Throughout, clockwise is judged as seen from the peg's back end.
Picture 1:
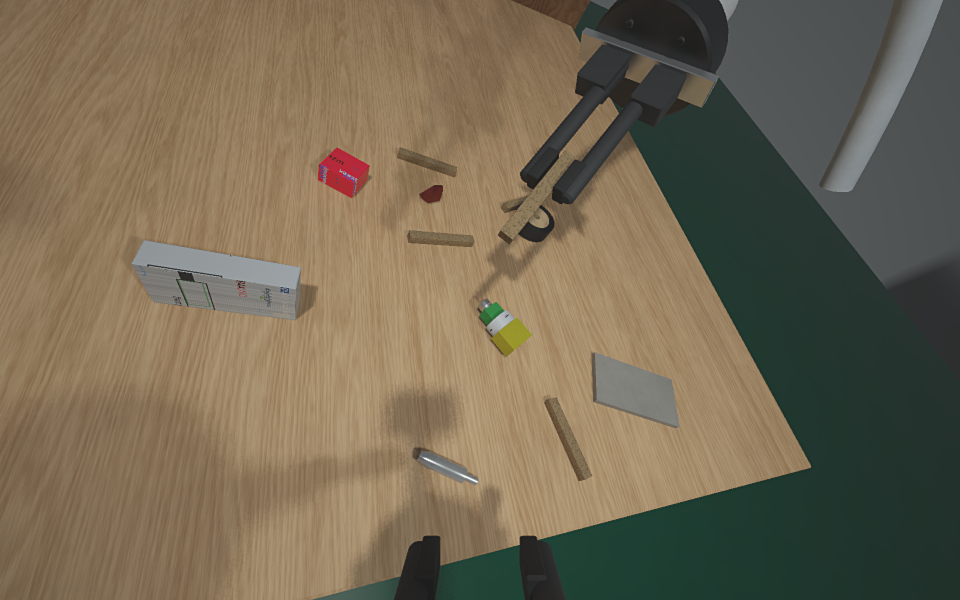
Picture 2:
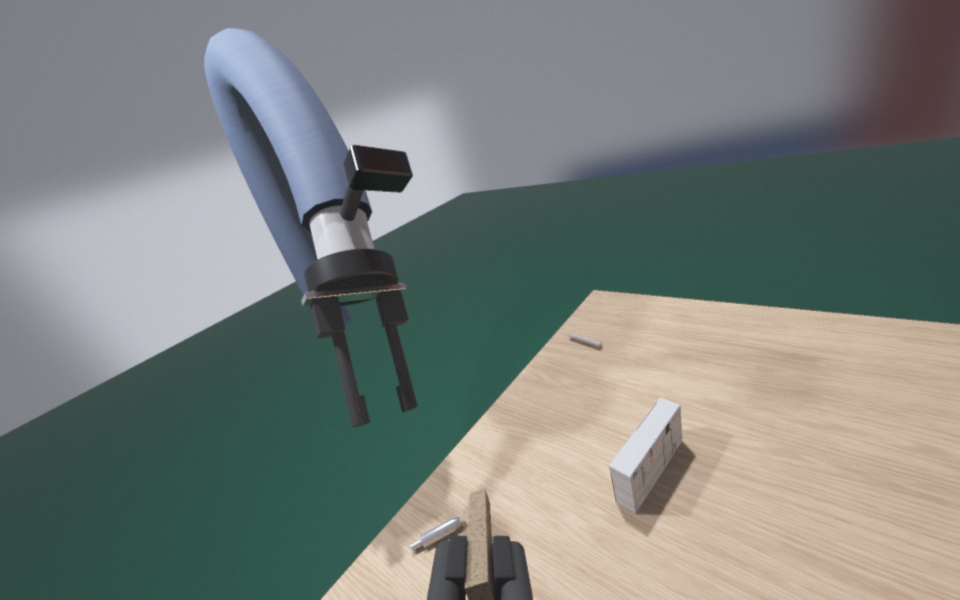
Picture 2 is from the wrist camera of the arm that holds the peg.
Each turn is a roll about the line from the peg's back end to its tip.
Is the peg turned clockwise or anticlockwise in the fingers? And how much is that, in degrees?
17.7° anticlockwise
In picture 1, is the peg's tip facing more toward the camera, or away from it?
toward
